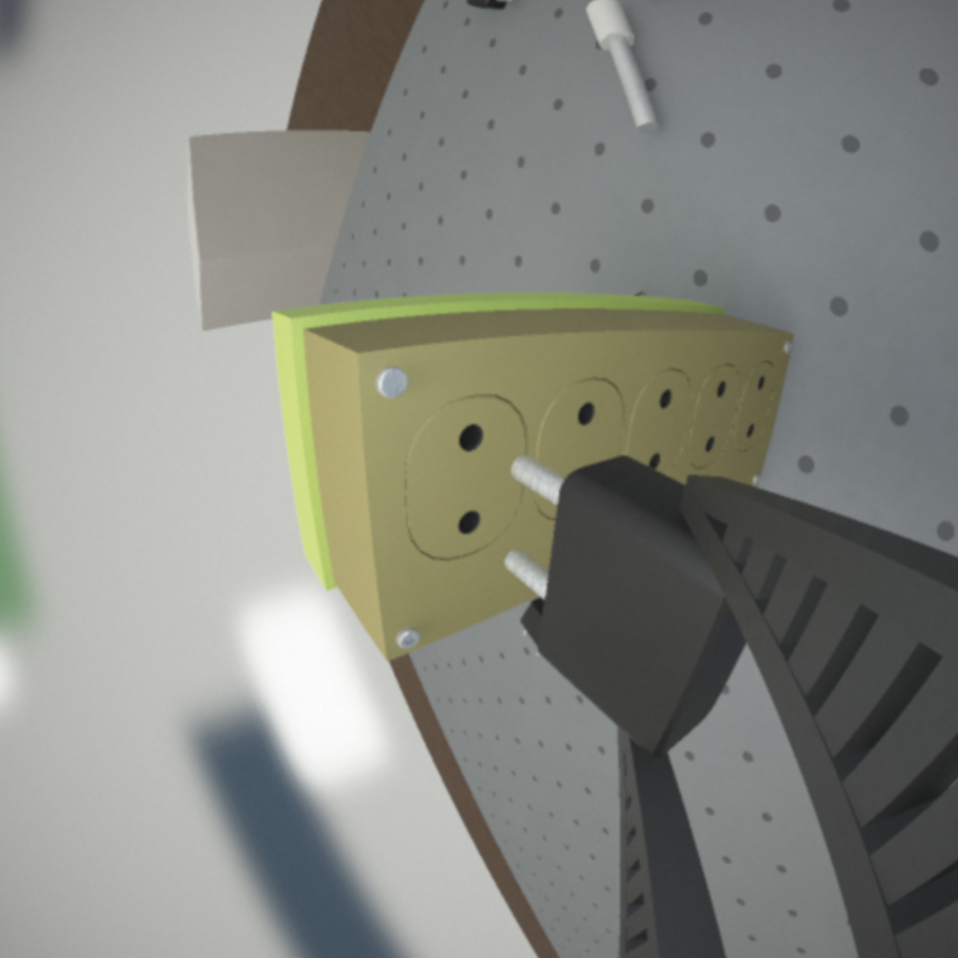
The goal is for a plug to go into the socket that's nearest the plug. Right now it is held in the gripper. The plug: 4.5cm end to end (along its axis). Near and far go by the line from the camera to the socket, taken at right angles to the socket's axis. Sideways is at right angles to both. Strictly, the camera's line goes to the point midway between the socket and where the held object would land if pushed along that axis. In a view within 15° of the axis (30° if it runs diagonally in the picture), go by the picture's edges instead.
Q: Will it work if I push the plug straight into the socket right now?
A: Yes. It's lined up and straight, so guide it straight in.
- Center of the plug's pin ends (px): (515, 514)
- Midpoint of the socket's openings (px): (470, 482)
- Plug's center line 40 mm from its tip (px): (696, 644)
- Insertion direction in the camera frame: [-0.57, -0.43, 0.70]
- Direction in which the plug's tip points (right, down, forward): [-0.57, -0.43, 0.70]
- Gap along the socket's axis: 15.0 mm
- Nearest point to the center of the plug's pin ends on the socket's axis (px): (515, 514)
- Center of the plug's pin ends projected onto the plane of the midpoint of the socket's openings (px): (470, 482)
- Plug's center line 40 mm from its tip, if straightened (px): (696, 643)
